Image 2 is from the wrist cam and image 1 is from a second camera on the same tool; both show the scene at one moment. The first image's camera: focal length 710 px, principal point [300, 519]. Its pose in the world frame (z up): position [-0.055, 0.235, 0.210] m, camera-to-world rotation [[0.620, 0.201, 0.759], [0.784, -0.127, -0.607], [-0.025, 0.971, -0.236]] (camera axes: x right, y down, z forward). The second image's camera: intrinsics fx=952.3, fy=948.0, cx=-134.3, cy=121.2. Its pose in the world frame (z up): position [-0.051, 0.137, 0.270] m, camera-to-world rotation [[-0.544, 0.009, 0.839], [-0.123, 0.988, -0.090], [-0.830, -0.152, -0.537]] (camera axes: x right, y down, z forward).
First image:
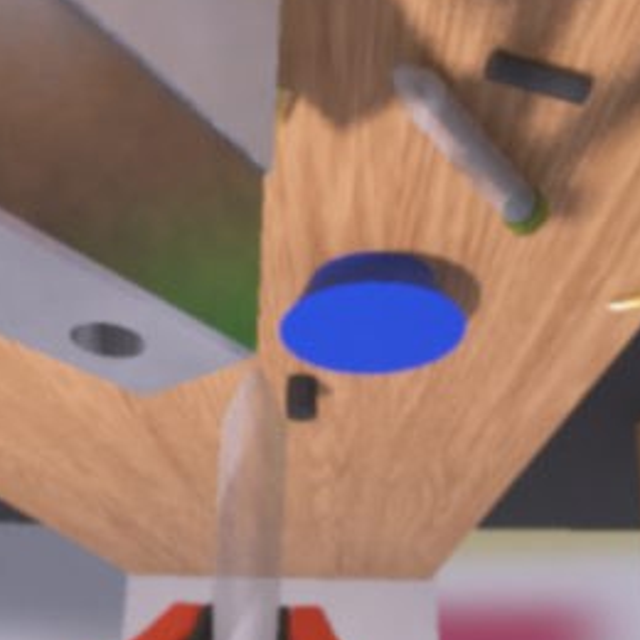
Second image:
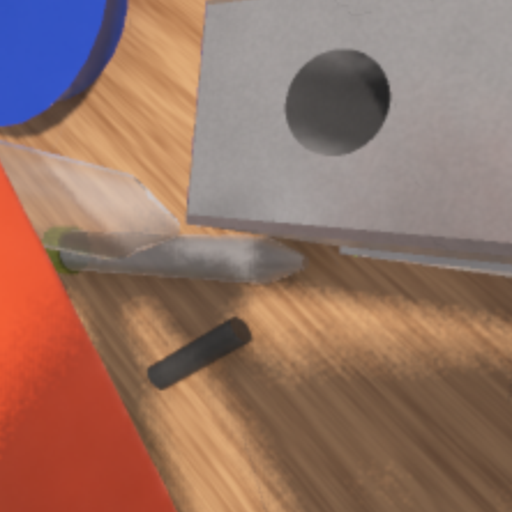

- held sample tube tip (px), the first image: [257, 370]
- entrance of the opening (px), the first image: [108, 341]
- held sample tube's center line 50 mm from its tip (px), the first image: [246, 591]
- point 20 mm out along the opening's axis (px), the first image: [100, 427]
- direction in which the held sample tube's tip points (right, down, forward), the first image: [0.04, -0.99, 0.15]
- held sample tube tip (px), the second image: [171, 228]
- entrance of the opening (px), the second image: [335, 102]
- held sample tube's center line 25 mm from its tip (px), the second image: [58, 202]
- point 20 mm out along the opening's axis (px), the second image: [253, 78]
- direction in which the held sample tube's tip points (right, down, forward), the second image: [0.85, 0.21, 0.48]
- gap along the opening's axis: 2.9 mm
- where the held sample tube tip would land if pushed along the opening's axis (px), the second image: [183, 230]
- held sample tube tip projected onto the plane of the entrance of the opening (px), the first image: [257, 358]
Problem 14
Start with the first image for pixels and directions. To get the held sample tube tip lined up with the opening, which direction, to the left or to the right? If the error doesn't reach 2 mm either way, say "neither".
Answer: left
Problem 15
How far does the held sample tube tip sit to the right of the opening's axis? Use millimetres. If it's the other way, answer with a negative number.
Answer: +32.9
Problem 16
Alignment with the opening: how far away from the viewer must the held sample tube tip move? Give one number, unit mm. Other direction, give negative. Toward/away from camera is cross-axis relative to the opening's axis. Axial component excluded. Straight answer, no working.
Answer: -0.3
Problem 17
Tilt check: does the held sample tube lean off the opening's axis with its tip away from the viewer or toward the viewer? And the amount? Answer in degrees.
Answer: toward, 5°
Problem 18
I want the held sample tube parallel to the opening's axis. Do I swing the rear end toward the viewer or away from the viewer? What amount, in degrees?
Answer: toward, 5°
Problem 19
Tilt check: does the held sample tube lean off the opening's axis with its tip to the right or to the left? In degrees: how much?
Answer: 0°
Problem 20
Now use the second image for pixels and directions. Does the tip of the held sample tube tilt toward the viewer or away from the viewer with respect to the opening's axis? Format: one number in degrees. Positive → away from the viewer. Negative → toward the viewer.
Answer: -4
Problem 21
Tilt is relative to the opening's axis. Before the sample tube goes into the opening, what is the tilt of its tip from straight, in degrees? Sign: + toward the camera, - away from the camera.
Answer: +4°
